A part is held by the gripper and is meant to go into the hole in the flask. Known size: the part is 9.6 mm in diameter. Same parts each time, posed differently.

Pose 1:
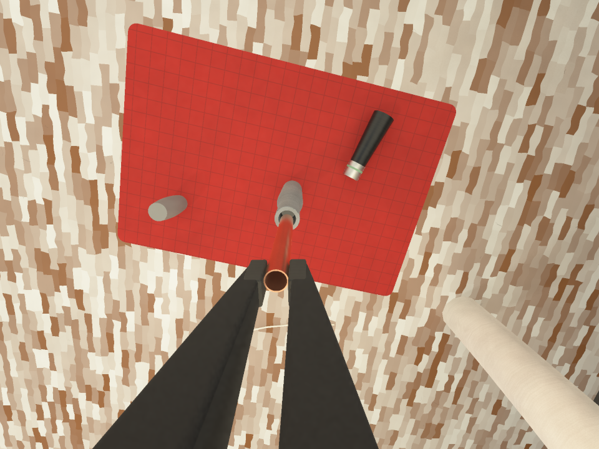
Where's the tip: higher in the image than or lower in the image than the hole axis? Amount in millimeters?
0.0 mm

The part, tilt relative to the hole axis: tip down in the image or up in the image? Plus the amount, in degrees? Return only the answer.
0 degrees

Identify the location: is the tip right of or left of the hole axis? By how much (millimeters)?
0.0 mm

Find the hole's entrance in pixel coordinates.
(287, 219)

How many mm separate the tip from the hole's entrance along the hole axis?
Hard to tell when looking along the axis: probably 0 to 14 mm. A side view would settle it.

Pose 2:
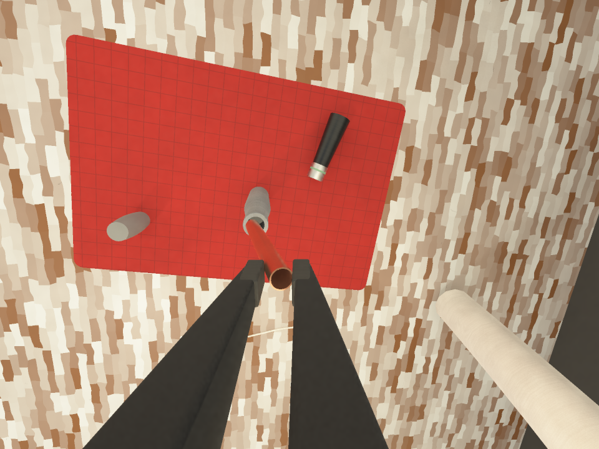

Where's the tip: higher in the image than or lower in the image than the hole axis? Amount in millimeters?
Higher, 1.4 mm

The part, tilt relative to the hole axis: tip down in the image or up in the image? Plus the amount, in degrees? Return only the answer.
Down, 1 degree

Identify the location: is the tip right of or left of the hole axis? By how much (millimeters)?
Left, 2.0 mm

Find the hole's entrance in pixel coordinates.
(255, 225)

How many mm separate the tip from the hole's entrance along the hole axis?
Hard to tell when looking along the axis: probably 0 to 17 mm. A side view would settle it.

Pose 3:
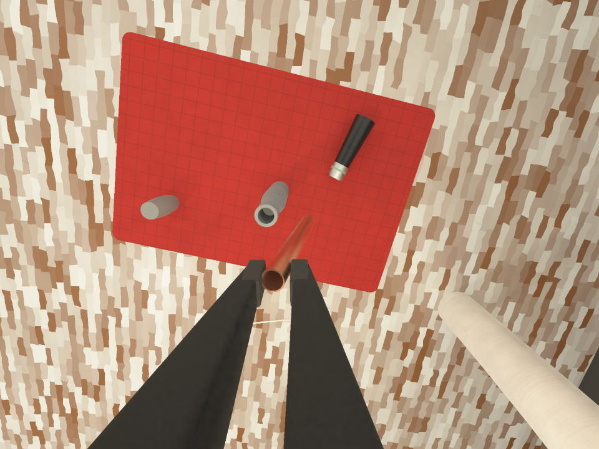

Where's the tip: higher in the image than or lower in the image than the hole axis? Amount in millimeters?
Higher, 1.0 mm

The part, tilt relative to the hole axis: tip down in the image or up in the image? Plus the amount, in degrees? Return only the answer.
0 degrees

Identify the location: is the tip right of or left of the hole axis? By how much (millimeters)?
Right, 33.0 mm

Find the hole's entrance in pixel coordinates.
(265, 215)

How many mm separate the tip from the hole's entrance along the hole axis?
Hard to tell when looking along the axis: probably 9 to 32 mm. A side view would settle it.

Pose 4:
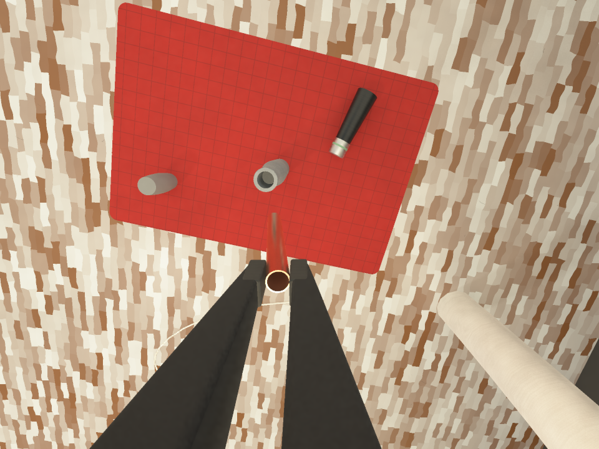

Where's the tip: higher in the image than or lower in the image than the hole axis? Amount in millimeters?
Lower, 25.6 mm

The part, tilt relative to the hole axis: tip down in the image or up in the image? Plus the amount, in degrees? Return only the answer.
Up, 1 degree

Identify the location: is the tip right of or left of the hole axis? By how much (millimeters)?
Right, 8.1 mm

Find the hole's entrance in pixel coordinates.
(265, 179)

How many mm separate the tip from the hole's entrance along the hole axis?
Hard to tell when looking along the axis: probably 10 to 31 mm. A side view would settle it.

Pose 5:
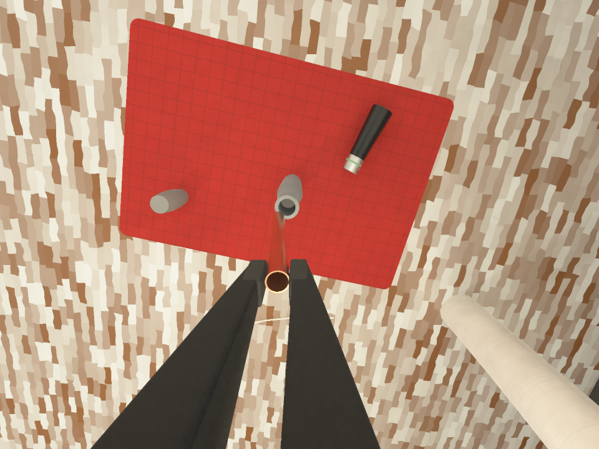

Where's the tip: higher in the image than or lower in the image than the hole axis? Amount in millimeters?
Lower, 5.3 mm

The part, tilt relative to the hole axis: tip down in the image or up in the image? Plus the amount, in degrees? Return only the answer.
Up, 2 degrees

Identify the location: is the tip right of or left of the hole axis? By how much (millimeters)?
Left, 6.1 mm

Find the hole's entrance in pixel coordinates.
(286, 207)

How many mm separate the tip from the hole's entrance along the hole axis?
Hard to tell when looking along the axis: probably 0 to 21 mm. A side view would settle it.

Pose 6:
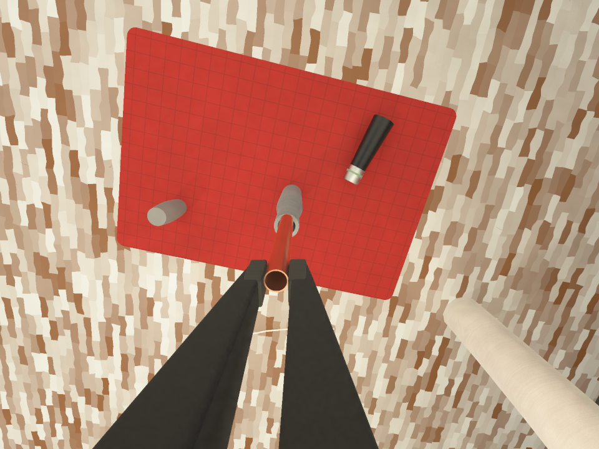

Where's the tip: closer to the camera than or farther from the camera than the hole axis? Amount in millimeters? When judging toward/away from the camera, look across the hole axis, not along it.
Closer, 4.9 mm

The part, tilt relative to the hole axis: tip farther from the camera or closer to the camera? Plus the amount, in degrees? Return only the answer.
0 degrees

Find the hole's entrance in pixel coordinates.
(286, 226)

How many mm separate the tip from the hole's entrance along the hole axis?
Hard to tell from this far: probably 0 to 12 mm. A closer look would help.

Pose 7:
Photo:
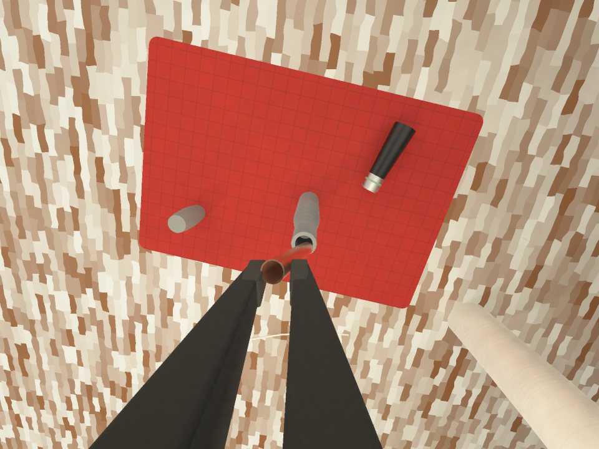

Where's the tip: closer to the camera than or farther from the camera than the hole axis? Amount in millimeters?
Farther, 2.7 mm

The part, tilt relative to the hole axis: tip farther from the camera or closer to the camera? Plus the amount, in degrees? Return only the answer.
Farther, 15 degrees

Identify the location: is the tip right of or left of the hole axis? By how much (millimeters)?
Right, 2.3 mm

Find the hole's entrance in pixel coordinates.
(303, 243)

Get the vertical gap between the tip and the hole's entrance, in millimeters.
1.6 mm

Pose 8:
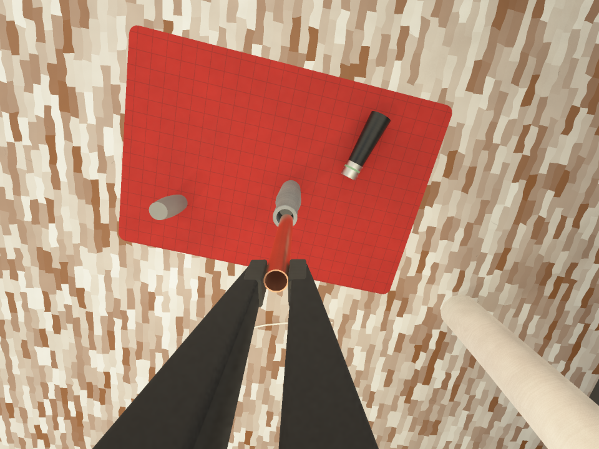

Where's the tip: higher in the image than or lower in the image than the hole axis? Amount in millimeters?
Higher, 0.2 mm

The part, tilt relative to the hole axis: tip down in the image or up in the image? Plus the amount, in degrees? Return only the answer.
0 degrees

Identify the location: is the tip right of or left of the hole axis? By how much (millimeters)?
Right, 1.7 mm

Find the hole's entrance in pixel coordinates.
(285, 217)

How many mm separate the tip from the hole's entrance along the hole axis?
Hard to tell when looking along the axis: probably 0 to 20 mm. A side view would settle it.
